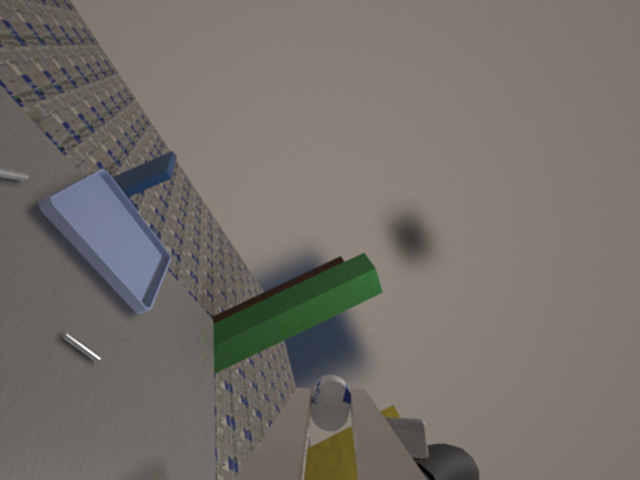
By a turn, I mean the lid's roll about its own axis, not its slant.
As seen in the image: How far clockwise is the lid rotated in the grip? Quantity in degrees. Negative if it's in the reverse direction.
16
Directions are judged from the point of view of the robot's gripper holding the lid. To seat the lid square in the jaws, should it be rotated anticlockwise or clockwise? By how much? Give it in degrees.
anticlockwise, 16°
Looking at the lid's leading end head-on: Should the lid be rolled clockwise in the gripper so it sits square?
yes
